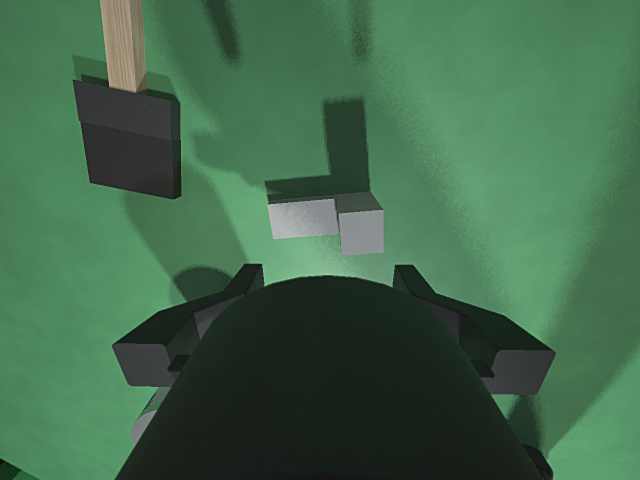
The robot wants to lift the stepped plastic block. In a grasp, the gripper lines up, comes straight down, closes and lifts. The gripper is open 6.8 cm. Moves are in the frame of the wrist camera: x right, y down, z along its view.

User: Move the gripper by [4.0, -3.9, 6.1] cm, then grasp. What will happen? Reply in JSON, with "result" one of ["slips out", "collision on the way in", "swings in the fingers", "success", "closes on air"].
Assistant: {"result": "success"}

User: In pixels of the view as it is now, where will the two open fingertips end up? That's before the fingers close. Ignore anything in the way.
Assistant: [333, 212] and [422, 212]

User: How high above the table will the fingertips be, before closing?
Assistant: 2.0 cm
